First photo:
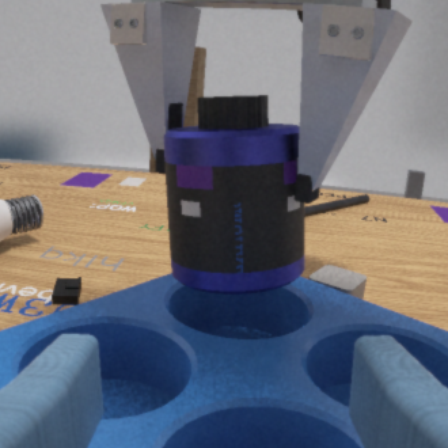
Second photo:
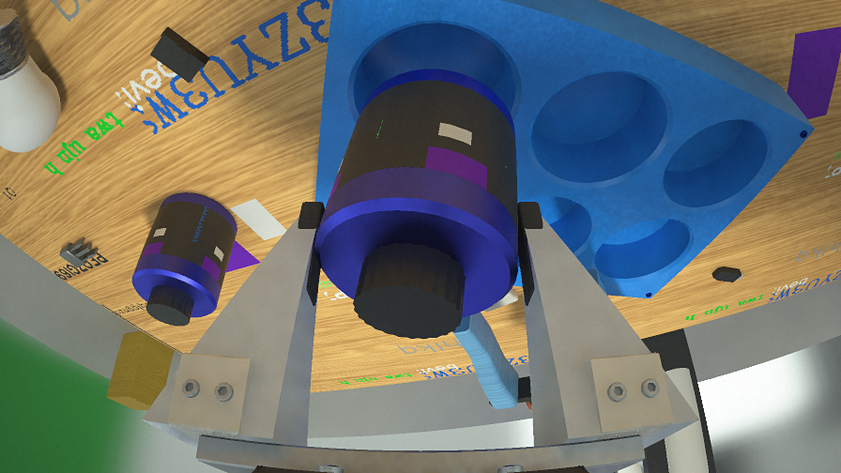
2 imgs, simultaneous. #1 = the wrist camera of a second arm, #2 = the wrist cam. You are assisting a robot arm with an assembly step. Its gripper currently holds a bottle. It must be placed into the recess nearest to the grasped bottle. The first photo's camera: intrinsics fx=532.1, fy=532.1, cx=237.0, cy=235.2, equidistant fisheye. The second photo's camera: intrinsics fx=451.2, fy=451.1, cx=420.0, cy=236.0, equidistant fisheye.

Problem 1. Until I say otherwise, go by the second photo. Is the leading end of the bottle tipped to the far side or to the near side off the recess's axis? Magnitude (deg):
far side, 1°

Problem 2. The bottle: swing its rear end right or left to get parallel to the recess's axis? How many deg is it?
right, 7°

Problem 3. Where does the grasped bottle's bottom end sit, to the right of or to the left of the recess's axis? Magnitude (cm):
0.0 cm

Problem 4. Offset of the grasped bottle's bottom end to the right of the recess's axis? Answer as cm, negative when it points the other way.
0.0

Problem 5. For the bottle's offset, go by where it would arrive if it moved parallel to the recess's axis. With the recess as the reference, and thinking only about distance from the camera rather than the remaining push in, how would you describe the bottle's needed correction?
Closer to the camera
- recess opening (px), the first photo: (239,301)
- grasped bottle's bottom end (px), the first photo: (238,272)
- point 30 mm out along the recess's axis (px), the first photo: (244,235)
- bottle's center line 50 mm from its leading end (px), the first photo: (234,150)
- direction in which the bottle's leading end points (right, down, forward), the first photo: [0.03, 0.97, 0.26]
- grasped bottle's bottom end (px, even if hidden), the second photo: (436,133)
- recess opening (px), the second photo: (434,98)
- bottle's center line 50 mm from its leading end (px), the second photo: (417,247)
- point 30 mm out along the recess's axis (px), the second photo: (437,152)
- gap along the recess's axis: 1.5 cm
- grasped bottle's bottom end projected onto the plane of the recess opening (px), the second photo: (435,107)
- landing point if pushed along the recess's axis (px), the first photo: (235,305)

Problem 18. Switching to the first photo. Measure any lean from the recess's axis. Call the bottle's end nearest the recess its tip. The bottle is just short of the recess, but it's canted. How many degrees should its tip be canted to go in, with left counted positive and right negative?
+6°

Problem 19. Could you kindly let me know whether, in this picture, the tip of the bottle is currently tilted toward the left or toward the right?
The tip is tilted toward the right.
